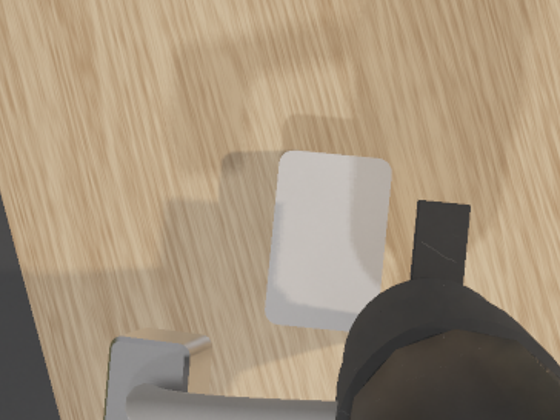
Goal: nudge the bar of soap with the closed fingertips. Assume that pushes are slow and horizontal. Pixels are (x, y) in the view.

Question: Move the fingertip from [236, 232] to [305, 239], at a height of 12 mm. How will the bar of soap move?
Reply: It slides along with almost no turn.
